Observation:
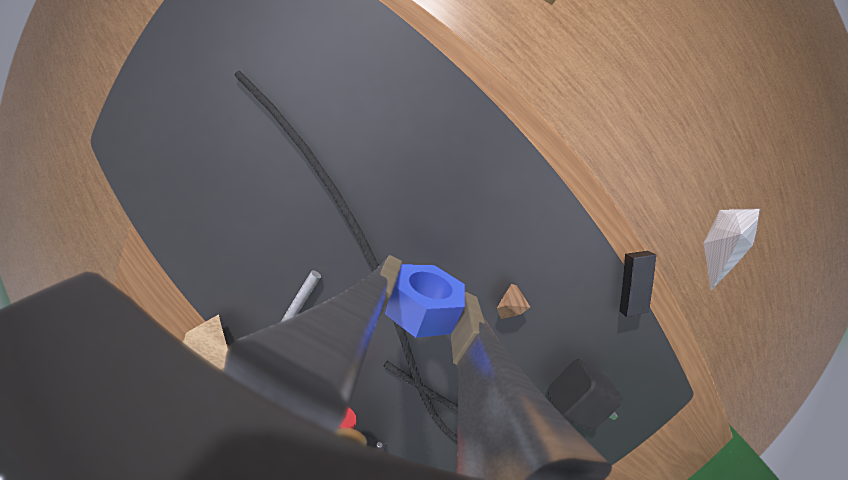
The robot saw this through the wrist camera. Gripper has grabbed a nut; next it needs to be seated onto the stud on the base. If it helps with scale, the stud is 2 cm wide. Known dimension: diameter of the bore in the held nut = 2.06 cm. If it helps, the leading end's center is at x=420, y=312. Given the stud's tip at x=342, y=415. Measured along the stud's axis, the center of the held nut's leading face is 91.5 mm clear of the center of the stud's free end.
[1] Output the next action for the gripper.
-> Tilt the nut's rear end 8° to the right and 13° away from the viewer, pivoting on its leading end. Shift the nut 1.0 cm to the left and 0.2 cm away from the viewer. Then slide it straight on.
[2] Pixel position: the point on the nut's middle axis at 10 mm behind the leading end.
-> x=426, y=296
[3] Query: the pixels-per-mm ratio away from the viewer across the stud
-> 1.1
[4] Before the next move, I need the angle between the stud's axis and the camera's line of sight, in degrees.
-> 42
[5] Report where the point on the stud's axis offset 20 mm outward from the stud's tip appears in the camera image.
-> x=352, y=396
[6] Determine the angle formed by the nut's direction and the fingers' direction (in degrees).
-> 78
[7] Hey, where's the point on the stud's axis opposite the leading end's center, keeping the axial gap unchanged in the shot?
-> x=403, y=301
